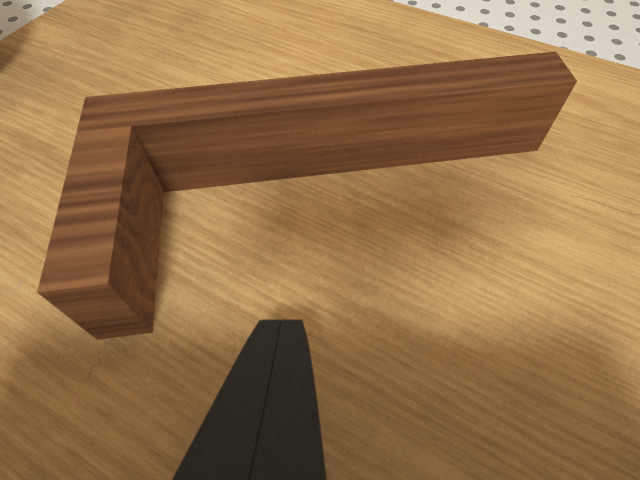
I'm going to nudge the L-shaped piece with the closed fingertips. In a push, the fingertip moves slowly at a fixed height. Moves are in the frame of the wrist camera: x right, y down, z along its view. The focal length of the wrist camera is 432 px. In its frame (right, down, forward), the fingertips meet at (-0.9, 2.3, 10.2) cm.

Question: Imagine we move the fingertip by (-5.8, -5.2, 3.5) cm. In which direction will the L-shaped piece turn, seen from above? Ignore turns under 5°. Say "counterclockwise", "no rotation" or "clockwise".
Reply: clockwise

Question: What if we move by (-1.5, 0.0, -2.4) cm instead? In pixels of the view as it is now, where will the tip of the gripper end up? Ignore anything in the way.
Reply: (190, 365)
